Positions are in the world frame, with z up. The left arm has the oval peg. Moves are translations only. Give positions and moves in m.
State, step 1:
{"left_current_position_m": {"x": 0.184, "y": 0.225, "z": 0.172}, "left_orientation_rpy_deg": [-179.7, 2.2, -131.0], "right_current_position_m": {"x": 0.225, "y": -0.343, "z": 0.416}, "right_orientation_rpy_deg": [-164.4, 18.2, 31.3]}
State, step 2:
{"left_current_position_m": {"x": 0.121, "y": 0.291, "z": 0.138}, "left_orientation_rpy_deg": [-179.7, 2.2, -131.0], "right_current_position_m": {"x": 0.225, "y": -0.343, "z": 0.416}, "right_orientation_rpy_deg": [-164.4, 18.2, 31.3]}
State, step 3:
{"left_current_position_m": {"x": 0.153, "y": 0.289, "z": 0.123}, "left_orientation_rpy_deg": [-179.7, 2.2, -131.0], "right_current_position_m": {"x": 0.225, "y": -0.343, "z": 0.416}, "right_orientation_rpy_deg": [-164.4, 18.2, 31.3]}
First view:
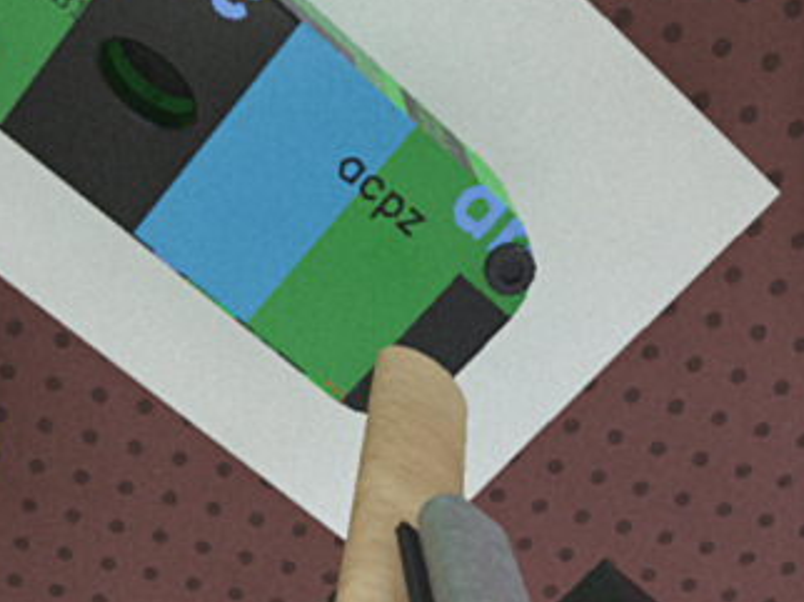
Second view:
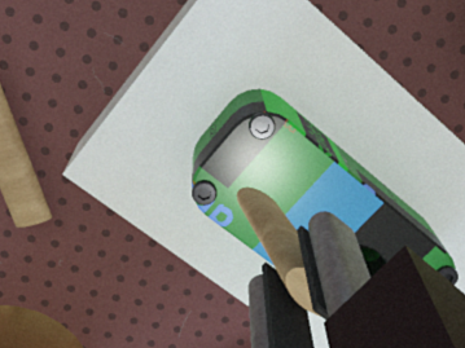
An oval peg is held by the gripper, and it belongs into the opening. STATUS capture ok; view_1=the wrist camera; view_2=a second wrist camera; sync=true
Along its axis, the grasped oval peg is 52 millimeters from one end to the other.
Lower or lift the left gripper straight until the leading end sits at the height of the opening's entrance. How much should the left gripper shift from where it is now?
{"x": 0.000, "y": 0.000, "z": -0.027}
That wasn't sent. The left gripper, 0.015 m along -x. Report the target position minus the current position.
{"x": -0.015, "y": 0.000, "z": 0.000}
